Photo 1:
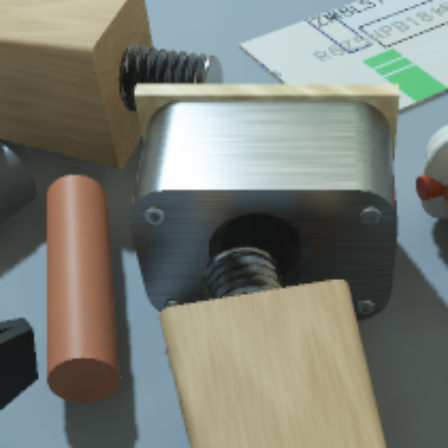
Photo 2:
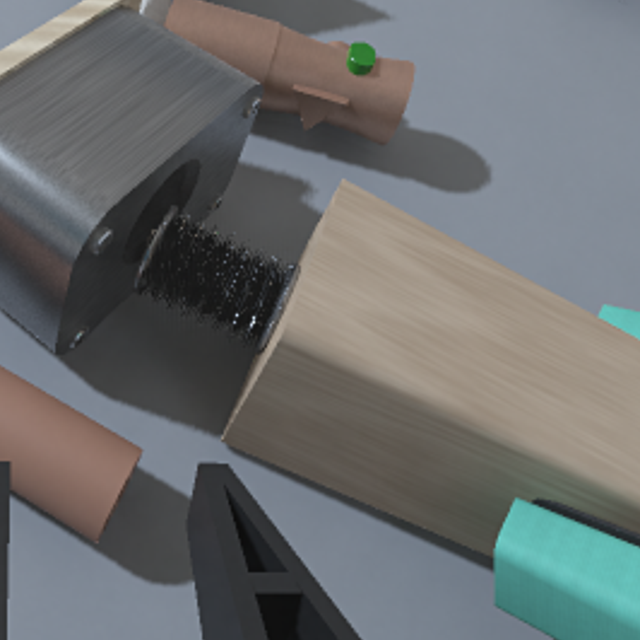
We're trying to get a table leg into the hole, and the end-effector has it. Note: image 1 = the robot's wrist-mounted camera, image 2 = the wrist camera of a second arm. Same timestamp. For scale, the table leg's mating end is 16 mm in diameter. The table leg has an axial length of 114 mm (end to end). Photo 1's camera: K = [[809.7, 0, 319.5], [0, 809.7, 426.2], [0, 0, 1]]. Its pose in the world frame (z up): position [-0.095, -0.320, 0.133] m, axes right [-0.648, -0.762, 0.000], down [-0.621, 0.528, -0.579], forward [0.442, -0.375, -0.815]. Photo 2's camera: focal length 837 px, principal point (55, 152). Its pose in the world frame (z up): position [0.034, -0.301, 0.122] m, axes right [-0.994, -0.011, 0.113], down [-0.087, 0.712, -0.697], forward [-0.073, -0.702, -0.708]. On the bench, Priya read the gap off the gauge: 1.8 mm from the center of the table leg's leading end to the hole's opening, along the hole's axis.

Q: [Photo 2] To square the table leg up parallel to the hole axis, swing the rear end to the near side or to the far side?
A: near side
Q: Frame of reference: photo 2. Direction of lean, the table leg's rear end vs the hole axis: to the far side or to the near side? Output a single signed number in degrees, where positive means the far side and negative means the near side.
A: 8.6
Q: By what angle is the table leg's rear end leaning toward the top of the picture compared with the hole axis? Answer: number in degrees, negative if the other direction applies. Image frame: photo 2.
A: 9.9
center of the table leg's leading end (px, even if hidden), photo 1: (240, 273)
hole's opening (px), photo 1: (260, 253)
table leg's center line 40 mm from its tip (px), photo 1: (279, 431)
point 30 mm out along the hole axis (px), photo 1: (252, 369)
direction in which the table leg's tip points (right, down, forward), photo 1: [-0.23, -0.80, 0.56]
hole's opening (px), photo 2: (162, 212)
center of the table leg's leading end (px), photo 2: (151, 247)
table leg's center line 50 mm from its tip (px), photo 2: (460, 397)
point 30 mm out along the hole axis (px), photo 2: (324, 325)
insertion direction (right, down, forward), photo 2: [-0.75, -0.53, 0.40]
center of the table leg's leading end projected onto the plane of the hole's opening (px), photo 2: (143, 241)
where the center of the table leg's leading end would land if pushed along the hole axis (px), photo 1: (240, 267)
